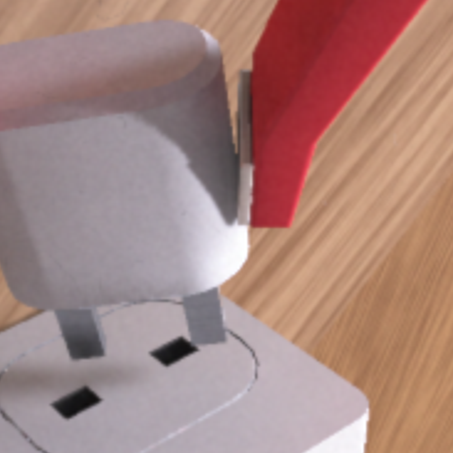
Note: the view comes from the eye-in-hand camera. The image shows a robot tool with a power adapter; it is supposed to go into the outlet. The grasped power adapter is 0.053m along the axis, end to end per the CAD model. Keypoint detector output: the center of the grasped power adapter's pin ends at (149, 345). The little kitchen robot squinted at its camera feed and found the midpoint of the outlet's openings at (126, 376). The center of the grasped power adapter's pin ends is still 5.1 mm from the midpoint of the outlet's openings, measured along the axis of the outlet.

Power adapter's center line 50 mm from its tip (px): (81, 86)
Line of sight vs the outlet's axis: 51°
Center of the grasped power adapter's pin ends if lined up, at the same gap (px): (123, 354)
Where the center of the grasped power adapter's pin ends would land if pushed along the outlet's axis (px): (151, 367)
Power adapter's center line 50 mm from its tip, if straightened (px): (123, 66)
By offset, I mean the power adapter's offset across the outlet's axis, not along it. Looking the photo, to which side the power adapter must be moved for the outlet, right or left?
Left
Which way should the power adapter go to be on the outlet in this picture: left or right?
left
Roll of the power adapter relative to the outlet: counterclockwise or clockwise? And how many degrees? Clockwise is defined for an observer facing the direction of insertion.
Clockwise, 39°
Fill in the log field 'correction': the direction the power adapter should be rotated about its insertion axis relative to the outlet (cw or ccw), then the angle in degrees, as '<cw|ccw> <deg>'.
ccw 39
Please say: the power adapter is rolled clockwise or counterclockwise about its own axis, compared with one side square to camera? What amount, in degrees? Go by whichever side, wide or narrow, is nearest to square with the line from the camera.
Clockwise, 11°
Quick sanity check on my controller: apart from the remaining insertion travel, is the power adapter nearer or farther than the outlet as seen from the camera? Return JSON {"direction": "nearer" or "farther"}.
{"direction": "farther"}
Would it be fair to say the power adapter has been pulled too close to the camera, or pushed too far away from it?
pushed
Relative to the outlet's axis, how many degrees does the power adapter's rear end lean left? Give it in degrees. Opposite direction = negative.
+7
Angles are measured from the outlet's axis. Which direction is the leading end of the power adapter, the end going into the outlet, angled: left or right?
right
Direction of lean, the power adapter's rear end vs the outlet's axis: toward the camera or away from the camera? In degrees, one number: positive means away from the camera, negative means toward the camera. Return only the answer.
-5
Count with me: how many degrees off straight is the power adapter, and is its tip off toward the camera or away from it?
5 degrees, away from the camera.
